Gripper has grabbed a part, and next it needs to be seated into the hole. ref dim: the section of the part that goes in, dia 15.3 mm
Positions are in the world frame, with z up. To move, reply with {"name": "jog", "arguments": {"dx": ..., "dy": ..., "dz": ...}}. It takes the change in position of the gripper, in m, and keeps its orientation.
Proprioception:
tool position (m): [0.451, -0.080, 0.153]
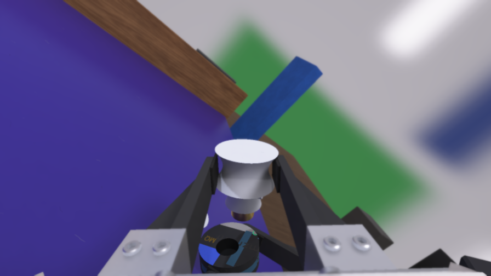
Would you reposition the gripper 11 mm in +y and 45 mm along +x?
{"name": "jog", "arguments": {"dx": 0.045, "dy": 0.011, "dz": 0.000}}
